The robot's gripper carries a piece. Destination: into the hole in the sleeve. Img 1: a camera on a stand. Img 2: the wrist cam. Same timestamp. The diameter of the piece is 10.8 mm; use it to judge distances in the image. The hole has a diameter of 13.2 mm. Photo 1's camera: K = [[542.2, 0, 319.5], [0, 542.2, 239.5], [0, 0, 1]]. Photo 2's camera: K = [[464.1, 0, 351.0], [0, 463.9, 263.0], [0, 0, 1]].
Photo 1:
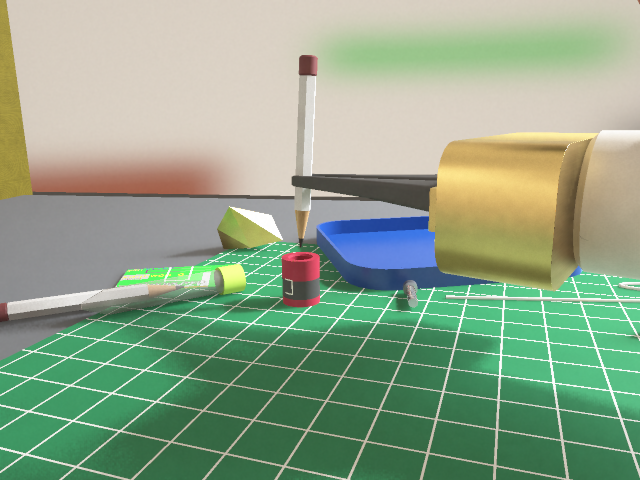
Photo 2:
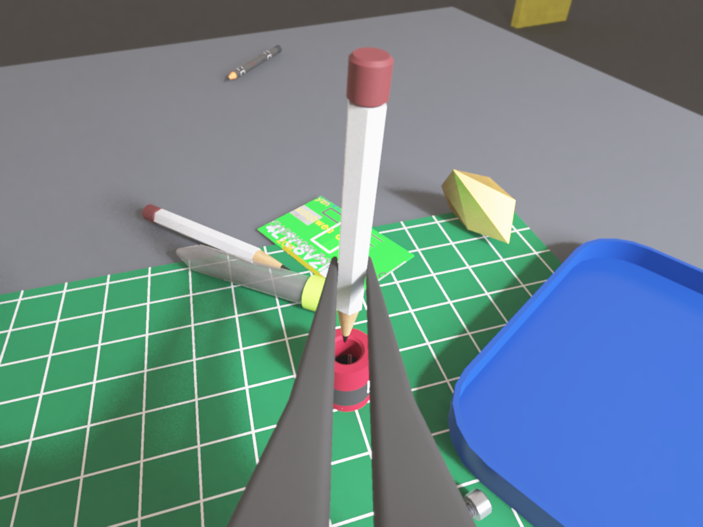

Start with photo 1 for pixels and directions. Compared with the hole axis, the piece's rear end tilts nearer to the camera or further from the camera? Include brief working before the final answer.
If it were straight, the piece would be seen about 76° from end-on
It's seen about 78° from end-on
Its rear end leans 78 - 76 = 2° further from the camera, so its bottom points nearer to the camera
Answer: Further

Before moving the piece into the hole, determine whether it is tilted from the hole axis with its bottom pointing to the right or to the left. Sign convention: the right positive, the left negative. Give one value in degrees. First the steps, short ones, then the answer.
Bottom at (300, 247)
50 mm back along its center line: (304, 166)
If it were straight, that would be at (298, 166)
The difference has a component of 5.1 px to the right
At about 1.67 px/mm, that's 5.1 / 1.67 = 3.1 mm
Its rear end leans asin(3.1 / 50) = 4° that way, so its bottom points to the left
Answer: -4
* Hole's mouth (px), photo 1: (300, 256)
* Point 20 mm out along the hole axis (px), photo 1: (299, 225)
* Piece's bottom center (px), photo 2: (344, 341)
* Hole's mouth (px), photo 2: (346, 349)
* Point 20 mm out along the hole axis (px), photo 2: (345, 318)
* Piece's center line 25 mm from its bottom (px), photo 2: (348, 301)
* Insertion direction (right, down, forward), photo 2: [0.00, 0.74, 0.68]
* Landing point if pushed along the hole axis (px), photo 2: (345, 351)
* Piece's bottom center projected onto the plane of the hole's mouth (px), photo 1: (300, 257)
